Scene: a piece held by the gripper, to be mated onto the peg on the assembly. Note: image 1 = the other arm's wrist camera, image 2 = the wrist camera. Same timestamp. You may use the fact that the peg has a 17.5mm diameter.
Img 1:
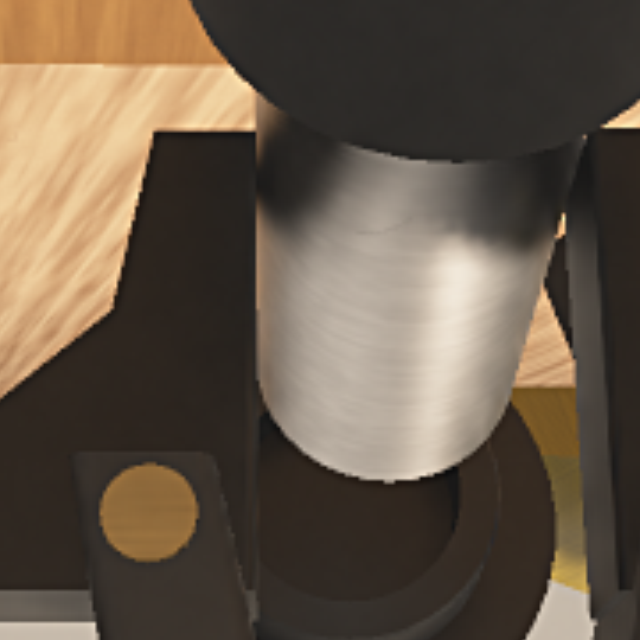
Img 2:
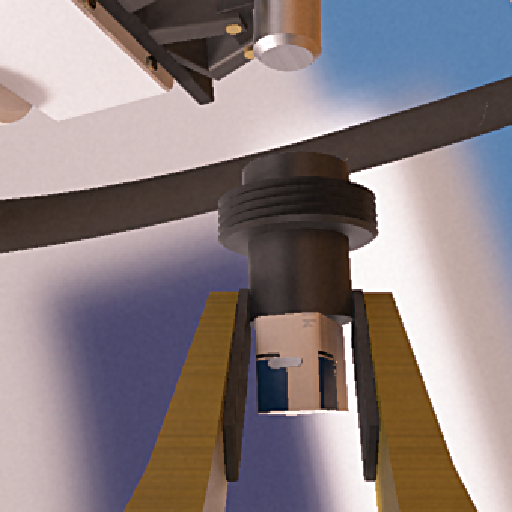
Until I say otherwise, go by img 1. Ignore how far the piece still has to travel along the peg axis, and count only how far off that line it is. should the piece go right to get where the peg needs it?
yes

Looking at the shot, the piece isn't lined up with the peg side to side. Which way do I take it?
Right

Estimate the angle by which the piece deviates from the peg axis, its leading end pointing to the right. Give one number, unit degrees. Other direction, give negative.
1

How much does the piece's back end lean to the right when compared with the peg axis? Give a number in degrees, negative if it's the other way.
-1

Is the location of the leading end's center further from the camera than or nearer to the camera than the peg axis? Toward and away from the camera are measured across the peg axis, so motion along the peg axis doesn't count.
further

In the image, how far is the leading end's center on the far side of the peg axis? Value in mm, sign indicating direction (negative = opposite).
2

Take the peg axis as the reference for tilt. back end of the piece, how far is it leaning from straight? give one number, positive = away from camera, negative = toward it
+2°
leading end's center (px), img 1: (346, 488)
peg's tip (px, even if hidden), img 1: (383, 369)
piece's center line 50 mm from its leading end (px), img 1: (322, 631)
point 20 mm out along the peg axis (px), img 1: (369, 469)
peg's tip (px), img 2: (287, 58)
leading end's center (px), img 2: (296, 170)
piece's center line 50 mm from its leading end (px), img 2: (304, 392)
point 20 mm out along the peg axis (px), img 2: (286, 130)
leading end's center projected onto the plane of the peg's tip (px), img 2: (296, 59)
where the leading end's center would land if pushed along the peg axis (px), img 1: (362, 341)

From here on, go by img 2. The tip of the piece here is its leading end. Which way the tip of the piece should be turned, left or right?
It should be turned to the right.

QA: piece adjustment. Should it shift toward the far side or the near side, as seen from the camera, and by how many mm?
Near side, 1 mm
